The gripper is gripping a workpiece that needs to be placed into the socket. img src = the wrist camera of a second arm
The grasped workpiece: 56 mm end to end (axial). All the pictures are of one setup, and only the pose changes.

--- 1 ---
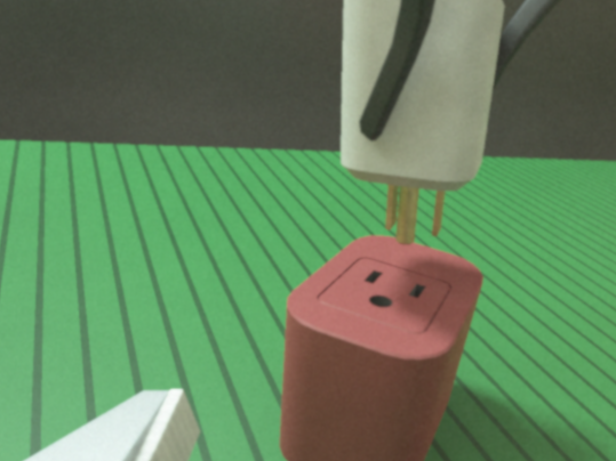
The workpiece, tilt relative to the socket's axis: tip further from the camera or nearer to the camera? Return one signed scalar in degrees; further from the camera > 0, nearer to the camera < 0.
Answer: -4
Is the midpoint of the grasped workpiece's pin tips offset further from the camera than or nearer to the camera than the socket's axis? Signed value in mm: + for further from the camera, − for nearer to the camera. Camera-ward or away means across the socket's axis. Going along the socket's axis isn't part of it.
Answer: 10
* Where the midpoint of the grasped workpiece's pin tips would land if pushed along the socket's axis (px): [401, 276]
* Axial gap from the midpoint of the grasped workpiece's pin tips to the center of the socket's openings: 12 mm

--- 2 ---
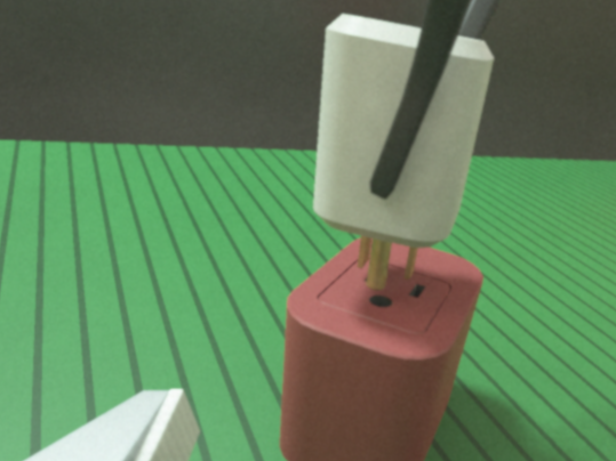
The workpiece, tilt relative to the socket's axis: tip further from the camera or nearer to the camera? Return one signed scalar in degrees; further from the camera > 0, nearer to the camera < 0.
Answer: -2
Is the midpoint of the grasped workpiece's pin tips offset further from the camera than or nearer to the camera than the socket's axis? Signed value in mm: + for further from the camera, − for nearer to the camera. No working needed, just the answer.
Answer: 1
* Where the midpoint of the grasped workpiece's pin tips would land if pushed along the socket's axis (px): [379, 288]
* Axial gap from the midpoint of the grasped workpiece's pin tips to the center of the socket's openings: 3 mm

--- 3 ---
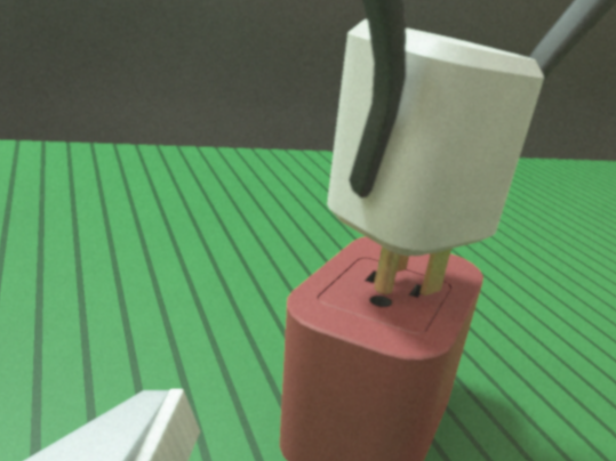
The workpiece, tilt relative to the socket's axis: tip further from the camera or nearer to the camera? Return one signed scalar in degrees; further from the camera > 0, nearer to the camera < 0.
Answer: -2
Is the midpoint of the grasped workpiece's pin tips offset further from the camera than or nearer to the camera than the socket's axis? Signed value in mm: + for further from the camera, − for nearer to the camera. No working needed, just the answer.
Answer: -1
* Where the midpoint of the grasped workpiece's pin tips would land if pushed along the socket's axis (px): [397, 294]
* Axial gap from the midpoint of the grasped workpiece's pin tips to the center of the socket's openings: 3 mm

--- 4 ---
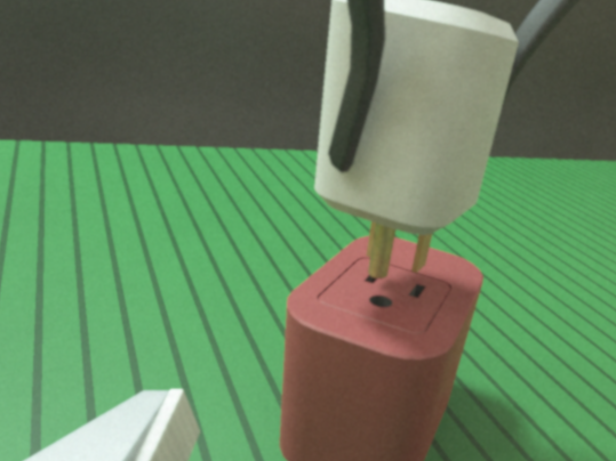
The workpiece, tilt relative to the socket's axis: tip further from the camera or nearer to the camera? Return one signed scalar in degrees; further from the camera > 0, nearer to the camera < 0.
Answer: -2
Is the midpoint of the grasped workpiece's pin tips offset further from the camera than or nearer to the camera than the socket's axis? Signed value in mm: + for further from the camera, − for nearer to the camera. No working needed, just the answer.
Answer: -2
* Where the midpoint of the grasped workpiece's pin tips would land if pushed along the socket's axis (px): [383, 293]
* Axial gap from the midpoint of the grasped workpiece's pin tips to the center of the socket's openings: 8 mm

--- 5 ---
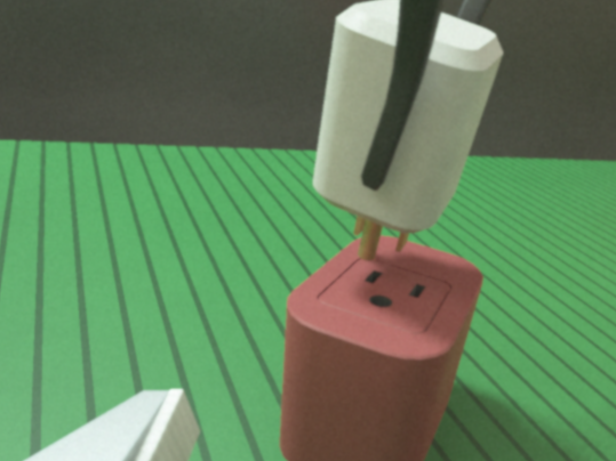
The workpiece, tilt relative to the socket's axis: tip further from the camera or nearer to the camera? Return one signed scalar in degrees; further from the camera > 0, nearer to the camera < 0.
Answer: 7
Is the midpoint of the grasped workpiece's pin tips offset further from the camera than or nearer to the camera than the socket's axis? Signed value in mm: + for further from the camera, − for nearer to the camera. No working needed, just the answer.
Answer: 14
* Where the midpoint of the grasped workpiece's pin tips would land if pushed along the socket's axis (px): [371, 264]
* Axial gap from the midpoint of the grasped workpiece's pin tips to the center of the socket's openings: 5 mm

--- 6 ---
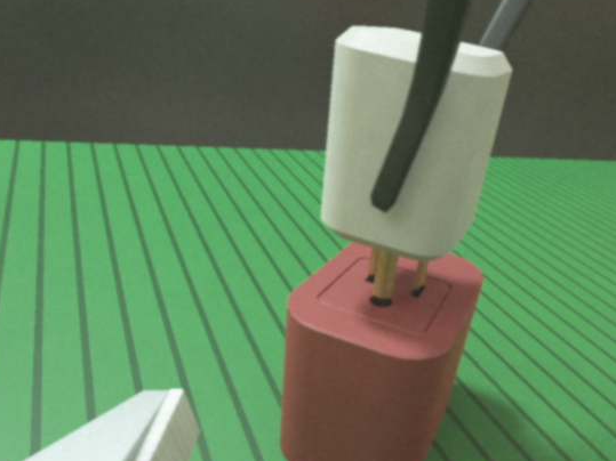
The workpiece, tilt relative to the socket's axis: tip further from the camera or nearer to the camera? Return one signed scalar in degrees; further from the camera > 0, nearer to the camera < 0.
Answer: 0
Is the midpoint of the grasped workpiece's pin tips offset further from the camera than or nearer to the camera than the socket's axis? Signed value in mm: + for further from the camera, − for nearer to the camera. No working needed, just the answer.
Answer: 0
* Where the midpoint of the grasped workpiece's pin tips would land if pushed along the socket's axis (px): [388, 291]
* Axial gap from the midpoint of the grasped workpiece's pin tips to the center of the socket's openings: 2 mm

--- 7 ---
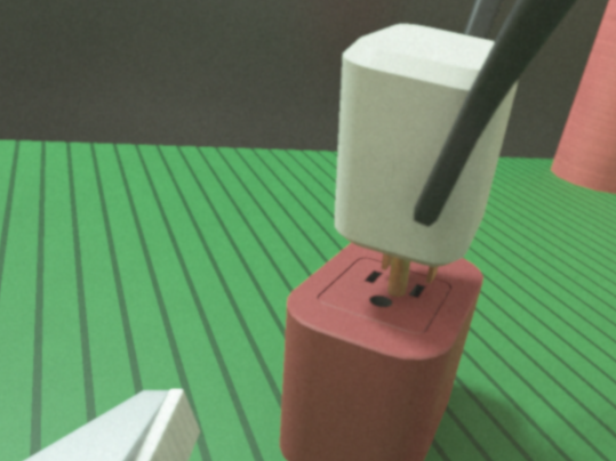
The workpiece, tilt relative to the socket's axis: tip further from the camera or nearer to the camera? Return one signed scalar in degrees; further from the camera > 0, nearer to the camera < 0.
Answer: 6
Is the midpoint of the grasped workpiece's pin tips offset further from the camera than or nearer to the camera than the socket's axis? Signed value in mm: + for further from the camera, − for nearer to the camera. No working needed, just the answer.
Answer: 4
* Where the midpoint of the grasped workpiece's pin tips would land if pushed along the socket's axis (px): [402, 287]
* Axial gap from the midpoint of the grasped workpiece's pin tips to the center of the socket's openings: 2 mm

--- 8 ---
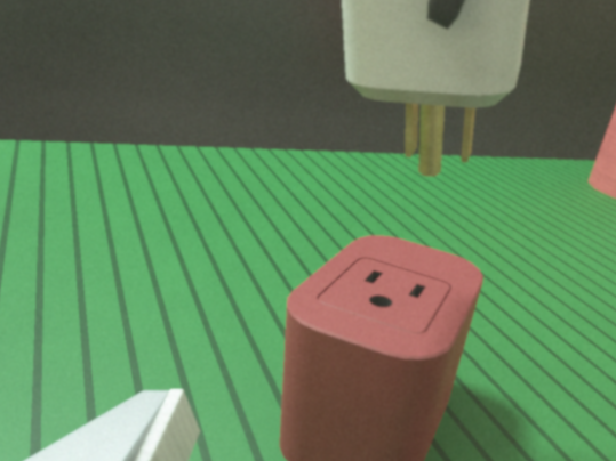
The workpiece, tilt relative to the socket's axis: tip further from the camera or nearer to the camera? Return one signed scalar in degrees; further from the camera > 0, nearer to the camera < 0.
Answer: 6
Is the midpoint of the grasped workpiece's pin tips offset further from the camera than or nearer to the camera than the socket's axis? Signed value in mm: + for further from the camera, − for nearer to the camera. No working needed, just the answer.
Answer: -2
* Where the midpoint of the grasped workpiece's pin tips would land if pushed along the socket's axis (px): [407, 298]
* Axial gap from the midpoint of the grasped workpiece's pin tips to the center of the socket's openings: 35 mm
